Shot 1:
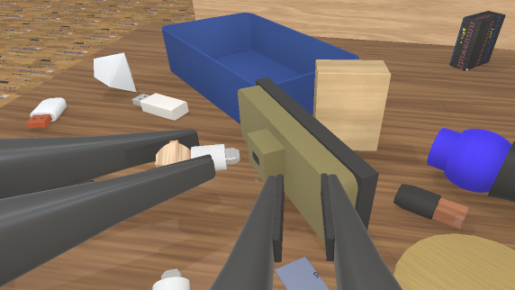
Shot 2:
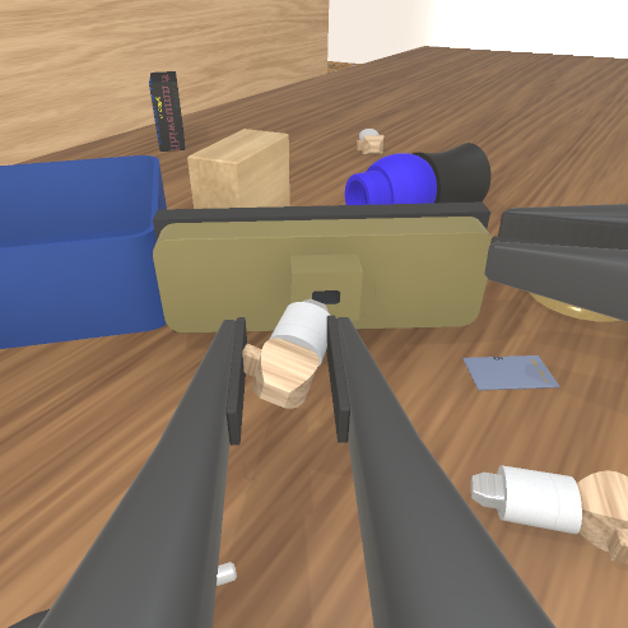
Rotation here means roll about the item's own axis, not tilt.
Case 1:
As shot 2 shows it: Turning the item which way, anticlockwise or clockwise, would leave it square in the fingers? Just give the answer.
Anticlockwise

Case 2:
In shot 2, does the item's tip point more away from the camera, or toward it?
Away
